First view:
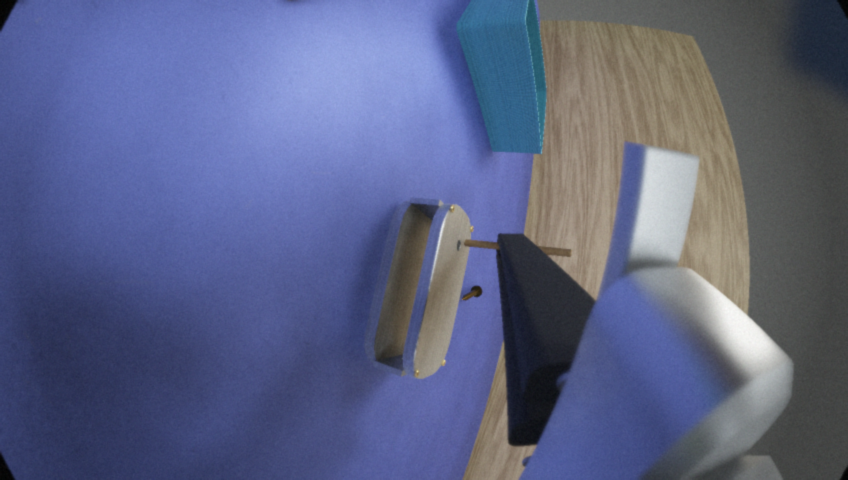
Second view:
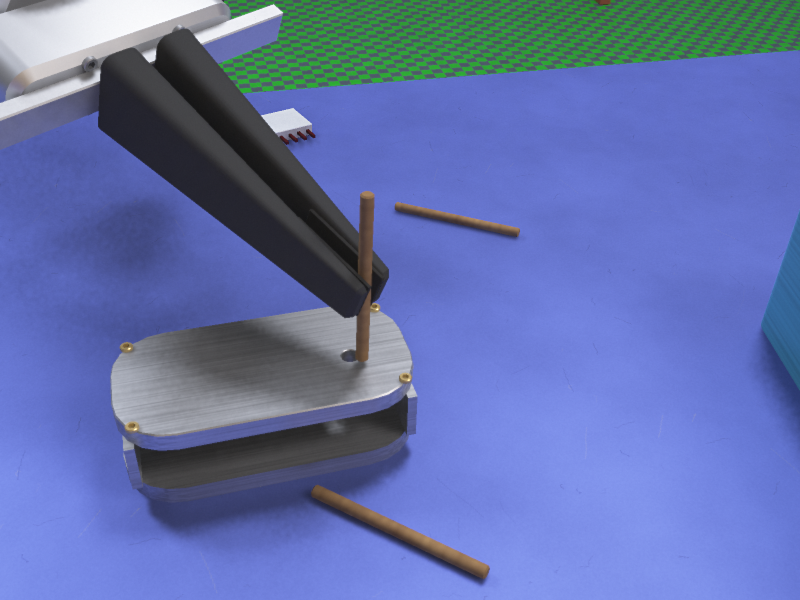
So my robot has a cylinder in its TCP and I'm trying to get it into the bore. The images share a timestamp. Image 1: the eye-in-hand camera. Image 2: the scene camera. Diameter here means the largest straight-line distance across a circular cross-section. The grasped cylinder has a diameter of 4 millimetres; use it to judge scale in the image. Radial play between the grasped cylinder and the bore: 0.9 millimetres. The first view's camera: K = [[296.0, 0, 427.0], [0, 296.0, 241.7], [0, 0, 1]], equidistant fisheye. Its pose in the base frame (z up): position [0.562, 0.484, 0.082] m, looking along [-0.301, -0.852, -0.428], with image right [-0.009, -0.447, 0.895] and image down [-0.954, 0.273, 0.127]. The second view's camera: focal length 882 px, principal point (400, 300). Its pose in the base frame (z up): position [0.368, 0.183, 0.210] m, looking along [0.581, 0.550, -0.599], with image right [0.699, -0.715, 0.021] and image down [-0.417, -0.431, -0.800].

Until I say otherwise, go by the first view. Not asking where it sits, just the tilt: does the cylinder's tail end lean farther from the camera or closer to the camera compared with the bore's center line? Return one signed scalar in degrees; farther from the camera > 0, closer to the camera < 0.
-0.4
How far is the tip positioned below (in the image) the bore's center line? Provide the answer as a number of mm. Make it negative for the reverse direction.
-1.9
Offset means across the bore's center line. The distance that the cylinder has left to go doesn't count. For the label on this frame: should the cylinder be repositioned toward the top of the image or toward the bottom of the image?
Bottom
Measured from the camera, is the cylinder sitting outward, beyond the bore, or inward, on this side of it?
Outward
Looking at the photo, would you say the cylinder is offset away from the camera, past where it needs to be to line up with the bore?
Yes
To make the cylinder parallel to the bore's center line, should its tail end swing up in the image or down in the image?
Down
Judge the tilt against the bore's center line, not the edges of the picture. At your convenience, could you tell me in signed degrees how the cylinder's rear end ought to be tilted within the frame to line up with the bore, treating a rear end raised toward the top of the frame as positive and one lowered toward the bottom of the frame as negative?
-2.1°
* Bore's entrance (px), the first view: (458, 245)
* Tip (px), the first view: (465, 242)
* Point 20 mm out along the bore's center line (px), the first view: (494, 250)
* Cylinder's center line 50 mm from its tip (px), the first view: (555, 251)
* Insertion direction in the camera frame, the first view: [-0.89, -0.13, 0.43]
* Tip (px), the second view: (361, 358)
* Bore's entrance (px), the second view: (350, 355)
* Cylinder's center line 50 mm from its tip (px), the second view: (366, 220)
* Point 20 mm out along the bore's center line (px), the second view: (349, 305)
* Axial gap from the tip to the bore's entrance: 1.7 mm
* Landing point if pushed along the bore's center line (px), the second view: (362, 362)
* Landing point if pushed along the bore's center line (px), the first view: (462, 242)
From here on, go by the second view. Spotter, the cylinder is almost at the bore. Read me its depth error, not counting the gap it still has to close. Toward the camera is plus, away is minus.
+3.7 mm
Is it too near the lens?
Yes
